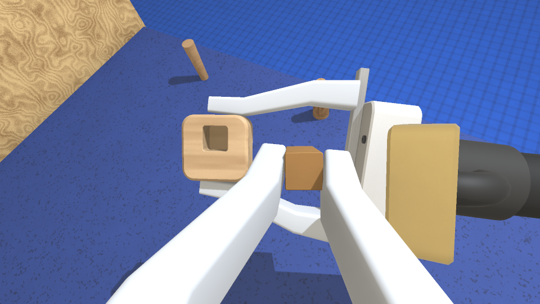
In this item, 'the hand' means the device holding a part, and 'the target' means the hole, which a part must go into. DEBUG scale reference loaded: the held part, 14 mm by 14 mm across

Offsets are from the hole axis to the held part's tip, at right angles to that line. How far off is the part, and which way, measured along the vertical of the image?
9 mm toward the bottom
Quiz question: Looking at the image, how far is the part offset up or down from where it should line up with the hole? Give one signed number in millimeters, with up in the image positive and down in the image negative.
-9 mm
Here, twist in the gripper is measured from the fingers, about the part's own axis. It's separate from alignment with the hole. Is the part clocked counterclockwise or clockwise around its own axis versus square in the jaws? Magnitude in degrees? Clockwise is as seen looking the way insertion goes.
Counterclockwise, 6°
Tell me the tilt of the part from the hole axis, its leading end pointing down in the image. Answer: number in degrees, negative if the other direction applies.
1
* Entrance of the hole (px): (214, 138)
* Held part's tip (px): (299, 159)
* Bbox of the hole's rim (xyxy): [202, 125, 227, 151]
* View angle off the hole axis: 16°
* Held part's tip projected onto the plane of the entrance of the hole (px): (298, 154)
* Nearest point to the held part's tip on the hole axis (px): (199, 141)
